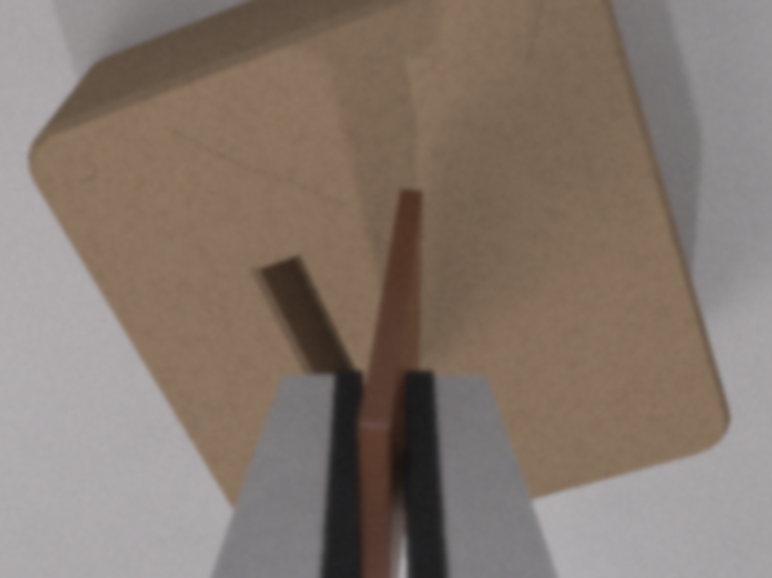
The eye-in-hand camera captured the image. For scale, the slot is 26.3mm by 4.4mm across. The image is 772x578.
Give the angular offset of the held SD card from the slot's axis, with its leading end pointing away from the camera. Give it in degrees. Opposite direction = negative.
-3

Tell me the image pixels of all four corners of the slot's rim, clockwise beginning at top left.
(258, 271), (299, 257), (395, 453), (358, 464)

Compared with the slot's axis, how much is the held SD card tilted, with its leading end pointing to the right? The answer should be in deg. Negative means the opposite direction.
4

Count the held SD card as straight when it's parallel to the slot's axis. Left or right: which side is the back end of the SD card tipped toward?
Left

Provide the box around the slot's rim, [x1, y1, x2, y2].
[258, 257, 395, 464]

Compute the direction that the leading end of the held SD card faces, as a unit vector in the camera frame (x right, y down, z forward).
[0.10, -0.54, 0.84]

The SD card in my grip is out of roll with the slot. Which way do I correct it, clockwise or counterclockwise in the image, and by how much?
Counterclockwise, by 21°.

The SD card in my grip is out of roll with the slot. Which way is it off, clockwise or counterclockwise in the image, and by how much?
Clockwise, by 21°.

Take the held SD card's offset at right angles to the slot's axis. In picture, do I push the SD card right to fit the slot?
No

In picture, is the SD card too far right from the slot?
Yes

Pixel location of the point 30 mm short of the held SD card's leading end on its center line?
(378, 531)

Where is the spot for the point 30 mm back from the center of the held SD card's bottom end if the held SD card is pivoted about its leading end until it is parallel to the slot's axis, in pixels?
(411, 516)

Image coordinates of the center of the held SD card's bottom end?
(410, 297)

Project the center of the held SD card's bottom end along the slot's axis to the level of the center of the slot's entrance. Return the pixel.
(410, 281)

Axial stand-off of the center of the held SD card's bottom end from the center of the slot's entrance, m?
0.0029 m

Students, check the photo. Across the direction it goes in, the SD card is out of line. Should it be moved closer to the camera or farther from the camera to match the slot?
Farther

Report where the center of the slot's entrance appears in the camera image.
(330, 367)
